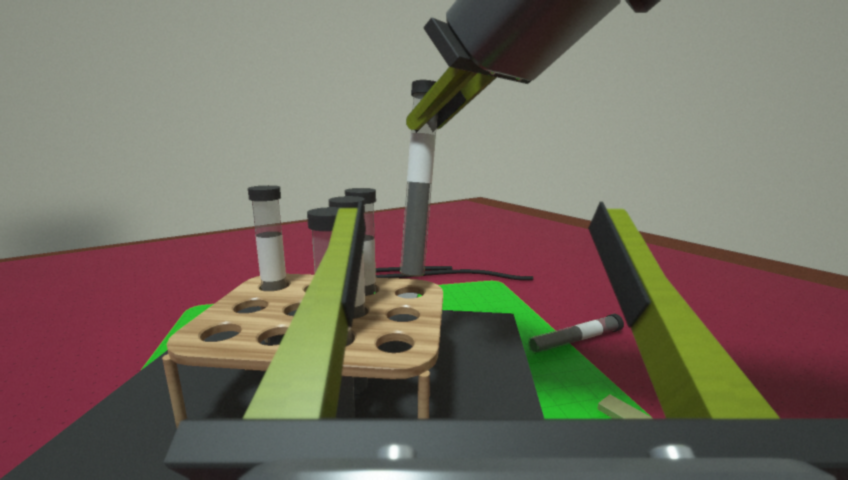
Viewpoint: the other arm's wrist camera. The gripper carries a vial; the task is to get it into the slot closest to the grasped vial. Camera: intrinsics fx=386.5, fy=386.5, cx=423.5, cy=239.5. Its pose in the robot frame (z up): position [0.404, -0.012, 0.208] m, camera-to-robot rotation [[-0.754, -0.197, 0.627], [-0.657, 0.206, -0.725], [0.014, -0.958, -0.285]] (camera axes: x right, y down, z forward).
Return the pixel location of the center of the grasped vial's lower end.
(412, 274)
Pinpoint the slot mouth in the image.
(409, 291)
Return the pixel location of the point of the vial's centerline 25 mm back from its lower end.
(415, 234)
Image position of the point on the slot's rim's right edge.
(424, 291)
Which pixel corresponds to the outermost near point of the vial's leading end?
(412, 276)
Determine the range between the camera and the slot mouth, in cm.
24.4 cm
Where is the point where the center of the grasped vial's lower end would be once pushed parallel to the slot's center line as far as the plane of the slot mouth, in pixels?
(412, 290)
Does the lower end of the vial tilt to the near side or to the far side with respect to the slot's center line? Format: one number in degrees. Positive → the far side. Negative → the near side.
-10
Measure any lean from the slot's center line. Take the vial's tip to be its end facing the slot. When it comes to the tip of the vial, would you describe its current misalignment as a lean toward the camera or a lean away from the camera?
Toward
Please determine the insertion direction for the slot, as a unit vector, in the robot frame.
[0.00, 0.00, -1.00]
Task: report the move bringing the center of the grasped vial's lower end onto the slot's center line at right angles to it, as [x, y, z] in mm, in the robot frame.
[0.5, 1.8, 0.0]
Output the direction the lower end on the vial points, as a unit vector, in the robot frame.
[-0.06, 0.18, -0.98]
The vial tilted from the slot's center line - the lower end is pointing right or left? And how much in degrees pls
4° left
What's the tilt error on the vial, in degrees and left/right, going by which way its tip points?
4° left
